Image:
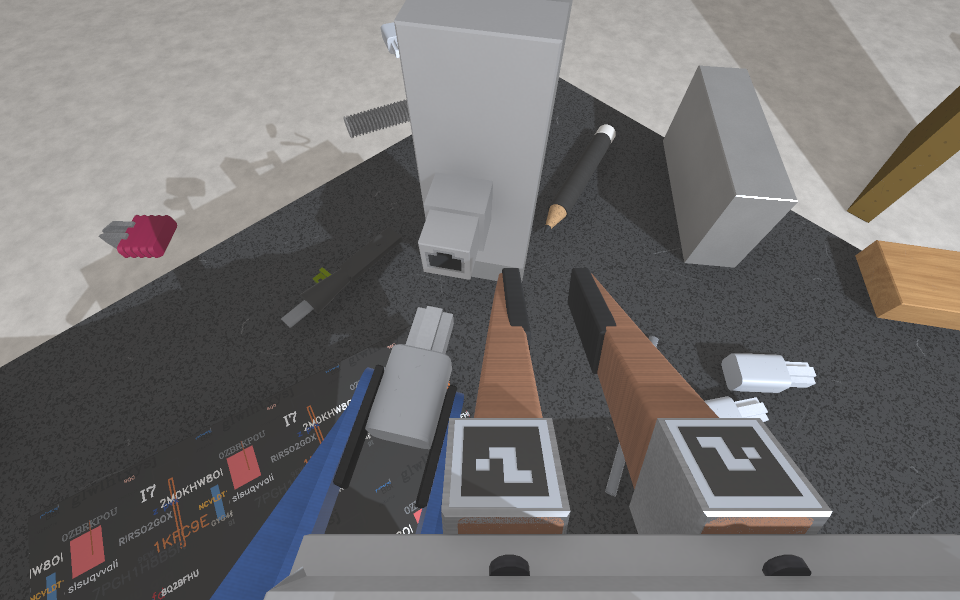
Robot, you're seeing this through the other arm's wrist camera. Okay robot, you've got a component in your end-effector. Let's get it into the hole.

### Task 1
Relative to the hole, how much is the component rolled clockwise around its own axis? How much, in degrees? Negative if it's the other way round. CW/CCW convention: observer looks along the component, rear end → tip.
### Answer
+1
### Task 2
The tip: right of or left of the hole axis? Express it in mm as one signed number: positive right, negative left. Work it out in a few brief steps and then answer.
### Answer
Tip at (436, 314), hole at (445, 262)
Gap along the axis ≈ 23.3 mm
Pushed straight in, it lands at (452, 258)
Its miss has a component of 6.2 px right
Scale that way ≈ 2.79 px/mm
Offset = 6.2 / 2.79 = 2.2 mm
So: +2.2
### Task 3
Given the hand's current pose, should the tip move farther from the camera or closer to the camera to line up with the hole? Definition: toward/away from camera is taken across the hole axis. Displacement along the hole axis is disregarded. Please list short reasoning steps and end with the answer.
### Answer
Tip at (436, 314), hole at (445, 262)
Gap along the axis ≈ 23.3 mm
Pushed straight in, it lands at (452, 258)
Its miss has a component of 6.6 px closer to the camera
Scale that way ≈ 1.55 px/mm
Offset = 6.6 / 1.55 = 4.3 mm
So: Farther
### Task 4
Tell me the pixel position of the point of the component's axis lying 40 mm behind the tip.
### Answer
(398, 438)
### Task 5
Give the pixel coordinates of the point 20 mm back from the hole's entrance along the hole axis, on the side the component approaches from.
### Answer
(430, 309)
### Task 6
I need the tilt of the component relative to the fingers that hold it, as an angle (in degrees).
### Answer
0 degrees
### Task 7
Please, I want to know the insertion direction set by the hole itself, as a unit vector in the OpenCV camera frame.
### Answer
[0.20, -0.85, 0.49]
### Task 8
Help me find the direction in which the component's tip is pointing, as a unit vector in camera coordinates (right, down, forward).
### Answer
[0.21, -0.84, 0.49]
